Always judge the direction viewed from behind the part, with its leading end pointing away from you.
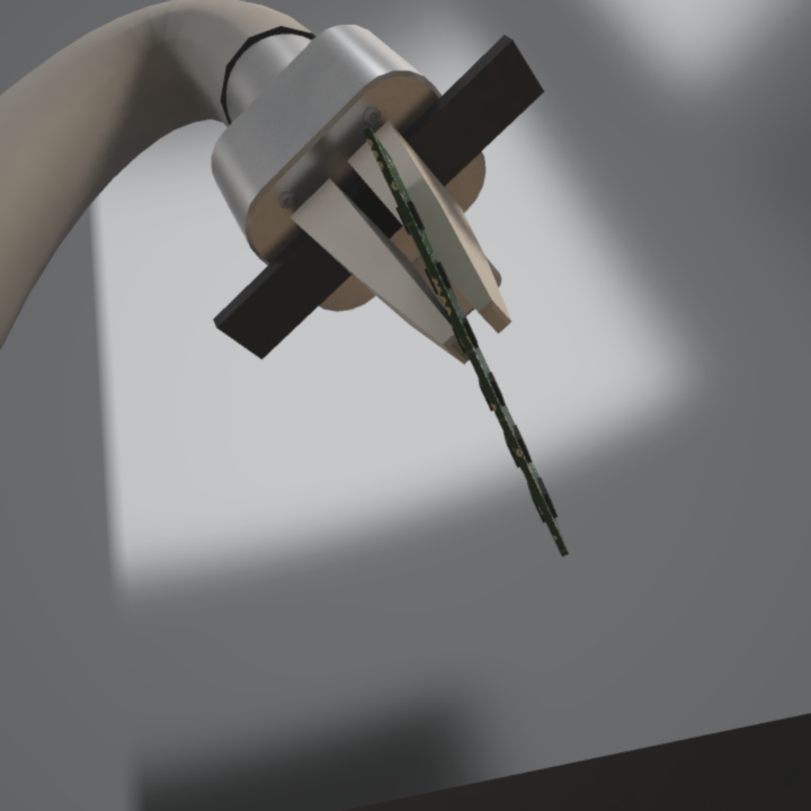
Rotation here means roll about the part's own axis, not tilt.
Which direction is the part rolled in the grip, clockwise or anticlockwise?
anticlockwise
